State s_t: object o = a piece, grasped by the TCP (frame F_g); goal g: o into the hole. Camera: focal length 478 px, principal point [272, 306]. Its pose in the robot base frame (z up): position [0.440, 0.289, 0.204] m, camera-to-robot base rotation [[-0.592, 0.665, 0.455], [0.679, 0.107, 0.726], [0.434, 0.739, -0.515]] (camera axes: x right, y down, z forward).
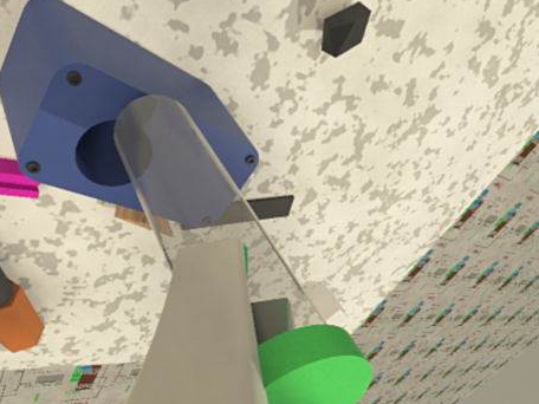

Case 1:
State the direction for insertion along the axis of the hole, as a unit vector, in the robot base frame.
[0.00, 0.00, -1.00]
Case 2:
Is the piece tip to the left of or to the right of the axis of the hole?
Right
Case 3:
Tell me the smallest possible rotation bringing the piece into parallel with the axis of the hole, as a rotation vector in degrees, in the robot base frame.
[-4, 2, 0]
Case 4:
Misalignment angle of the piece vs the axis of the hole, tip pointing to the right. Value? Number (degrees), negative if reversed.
1
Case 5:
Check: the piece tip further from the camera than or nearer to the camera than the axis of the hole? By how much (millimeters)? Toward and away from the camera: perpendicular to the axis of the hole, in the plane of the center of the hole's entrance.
10.1 mm nearer
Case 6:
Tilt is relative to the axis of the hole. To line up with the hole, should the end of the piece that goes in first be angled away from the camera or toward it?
toward
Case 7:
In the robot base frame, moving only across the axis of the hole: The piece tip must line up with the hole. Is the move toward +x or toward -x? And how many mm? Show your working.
Move to the right ≈ -15.3 mm, along [-0.77, 0.63, 0.00]
Move further from the camera ≈ 10.1 mm, along [0.63, 0.77, 0.00]
x: -15.3 × -0.77 + 10.1 × 0.63 = 18.1 mm
Final answer: 18.1 mm +x
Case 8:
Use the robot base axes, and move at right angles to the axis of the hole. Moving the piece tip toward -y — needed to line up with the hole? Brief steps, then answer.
Move to the right ≈ -15.3 mm, along [-0.77, 0.63, 0.00]
Move further from the camera ≈ 10.1 mm, along [0.63, 0.77, 0.00]
y: -15.3 × 0.63 + 10.1 × 0.77 = -1.9 mm
Final answer: Yes
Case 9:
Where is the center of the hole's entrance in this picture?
[115, 155]
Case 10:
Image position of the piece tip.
[153, 132]
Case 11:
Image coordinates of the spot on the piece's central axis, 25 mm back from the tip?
[176, 173]
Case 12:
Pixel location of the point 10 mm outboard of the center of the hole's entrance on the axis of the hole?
[122, 171]
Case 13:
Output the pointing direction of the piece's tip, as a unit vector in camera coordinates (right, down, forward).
[-0.41, -0.70, 0.58]
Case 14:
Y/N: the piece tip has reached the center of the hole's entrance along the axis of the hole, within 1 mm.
No
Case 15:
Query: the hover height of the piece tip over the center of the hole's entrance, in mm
11.7
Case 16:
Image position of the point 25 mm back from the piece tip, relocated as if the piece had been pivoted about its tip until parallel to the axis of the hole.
[179, 178]
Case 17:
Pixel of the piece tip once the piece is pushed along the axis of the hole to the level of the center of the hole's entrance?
[143, 114]
